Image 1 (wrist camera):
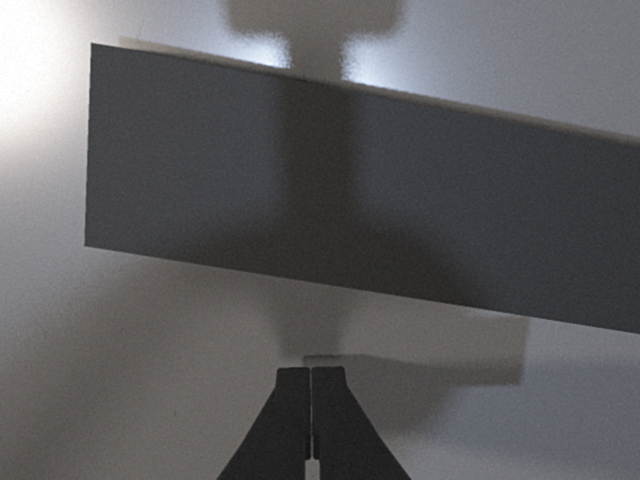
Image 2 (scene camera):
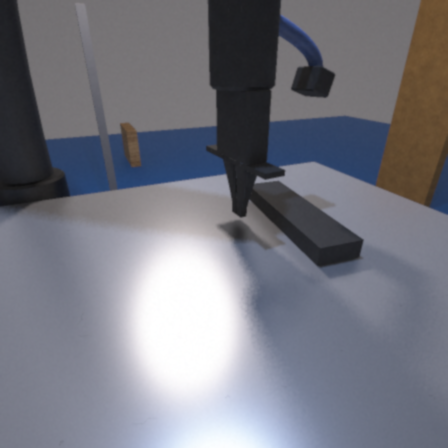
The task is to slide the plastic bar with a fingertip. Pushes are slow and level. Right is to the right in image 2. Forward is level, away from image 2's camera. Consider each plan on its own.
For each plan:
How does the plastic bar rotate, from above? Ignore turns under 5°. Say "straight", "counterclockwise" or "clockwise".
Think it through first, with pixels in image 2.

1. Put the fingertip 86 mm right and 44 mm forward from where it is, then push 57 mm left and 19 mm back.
Center of mass: (293, 214)
Path: (308, 198) to (262, 204)
Looking along the push, its line passes 36 mm right of the center of mass.
Pushing on the right turns it counterclockwise.
Answer: counterclockwise

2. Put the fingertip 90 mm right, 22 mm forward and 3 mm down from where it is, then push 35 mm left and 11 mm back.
Center of mass: (293, 214)
Path: (316, 208) to (288, 212)
Looking along the push, its line passes 15 mm right of the center of mass.
Pushing on the right turns it counterclockwise.
Answer: counterclockwise

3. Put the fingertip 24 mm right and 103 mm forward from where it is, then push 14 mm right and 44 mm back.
Center of mass: (293, 214)
Path: (252, 181) to (267, 193)
Looking along the push, its line passes 1 mm right of the center of mass.
That leaves almost no lever to turn it.
Answer: straight

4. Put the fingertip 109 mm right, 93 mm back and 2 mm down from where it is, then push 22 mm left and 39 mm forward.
Center of mass: (293, 214)
Path: (377, 265) to (335, 241)
The line of the push goes through the center of mass.
That leaves almost no lever to turn it.
Answer: straight

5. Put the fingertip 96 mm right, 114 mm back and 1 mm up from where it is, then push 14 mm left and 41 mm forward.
Center of mass: (293, 214)
Path: (373, 278) to (336, 249)
Looking along the push, its line passes 1 mm left of the center of mass.
That leaves almost no lever to turn it.
Answer: straight
